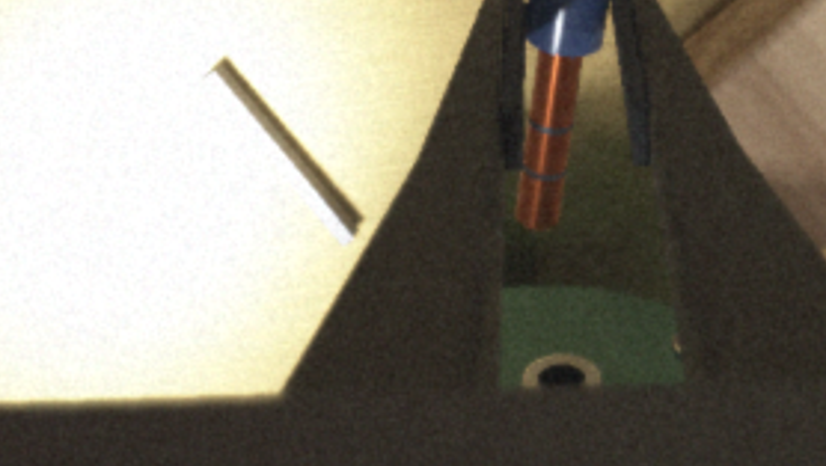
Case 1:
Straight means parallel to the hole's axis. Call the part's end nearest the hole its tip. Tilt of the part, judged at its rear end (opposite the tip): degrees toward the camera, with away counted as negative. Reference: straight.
9°
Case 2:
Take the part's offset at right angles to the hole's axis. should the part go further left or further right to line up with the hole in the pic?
further right
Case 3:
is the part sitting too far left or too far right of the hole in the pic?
too far left
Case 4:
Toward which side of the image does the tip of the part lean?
Left
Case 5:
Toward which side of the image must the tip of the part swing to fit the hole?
Right
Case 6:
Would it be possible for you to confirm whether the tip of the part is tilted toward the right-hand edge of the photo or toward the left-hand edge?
It is tilted toward the left-hand edge.
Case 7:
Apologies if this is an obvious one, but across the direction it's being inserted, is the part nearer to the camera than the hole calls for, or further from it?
further
